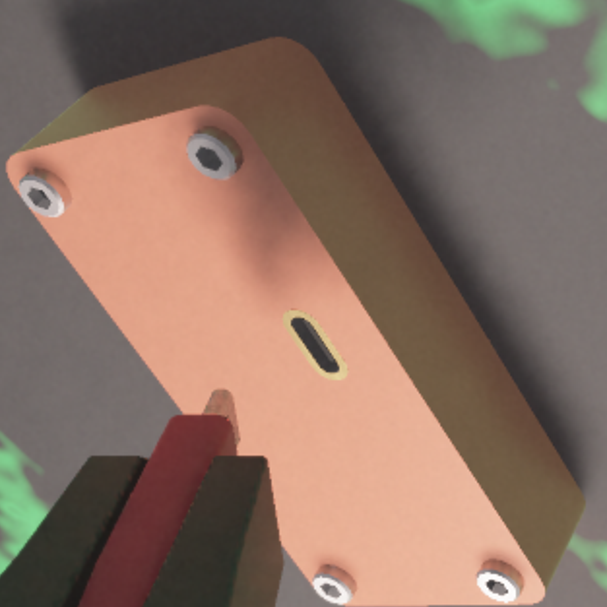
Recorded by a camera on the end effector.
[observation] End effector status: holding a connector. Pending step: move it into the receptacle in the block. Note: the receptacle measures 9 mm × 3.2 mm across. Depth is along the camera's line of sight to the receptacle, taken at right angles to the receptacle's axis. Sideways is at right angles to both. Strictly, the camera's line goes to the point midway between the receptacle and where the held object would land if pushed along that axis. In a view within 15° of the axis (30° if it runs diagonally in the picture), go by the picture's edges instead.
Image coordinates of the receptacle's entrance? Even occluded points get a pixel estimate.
[315, 345]
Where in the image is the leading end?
[226, 416]
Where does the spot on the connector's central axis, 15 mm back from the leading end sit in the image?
[185, 508]
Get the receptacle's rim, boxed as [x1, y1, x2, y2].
[291, 316, 339, 373]
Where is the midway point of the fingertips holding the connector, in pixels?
[192, 502]
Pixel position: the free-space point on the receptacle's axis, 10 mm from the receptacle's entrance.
[269, 405]
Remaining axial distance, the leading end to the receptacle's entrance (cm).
1.10 cm
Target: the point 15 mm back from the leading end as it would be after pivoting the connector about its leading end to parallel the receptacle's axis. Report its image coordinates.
[146, 518]
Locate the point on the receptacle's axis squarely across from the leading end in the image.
[265, 411]
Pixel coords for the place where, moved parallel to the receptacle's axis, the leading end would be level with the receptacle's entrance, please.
[278, 350]
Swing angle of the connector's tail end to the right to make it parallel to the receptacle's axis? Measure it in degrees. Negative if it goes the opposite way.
-10
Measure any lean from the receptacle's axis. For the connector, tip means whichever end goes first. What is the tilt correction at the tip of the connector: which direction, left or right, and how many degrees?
Right, 10°
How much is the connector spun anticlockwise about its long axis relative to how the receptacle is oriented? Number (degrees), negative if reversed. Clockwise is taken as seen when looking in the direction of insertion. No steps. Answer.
-24
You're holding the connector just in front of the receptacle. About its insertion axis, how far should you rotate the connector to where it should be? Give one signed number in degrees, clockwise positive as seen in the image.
-24°
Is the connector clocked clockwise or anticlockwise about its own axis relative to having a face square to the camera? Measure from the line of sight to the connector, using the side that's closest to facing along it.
Anticlockwise
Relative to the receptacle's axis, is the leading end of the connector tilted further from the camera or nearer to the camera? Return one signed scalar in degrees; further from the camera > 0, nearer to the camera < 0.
18
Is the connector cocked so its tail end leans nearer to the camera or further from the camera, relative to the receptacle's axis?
Nearer
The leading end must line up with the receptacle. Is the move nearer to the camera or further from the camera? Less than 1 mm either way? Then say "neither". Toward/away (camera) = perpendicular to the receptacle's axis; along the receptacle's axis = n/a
Nearer
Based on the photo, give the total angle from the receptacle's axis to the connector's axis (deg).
21
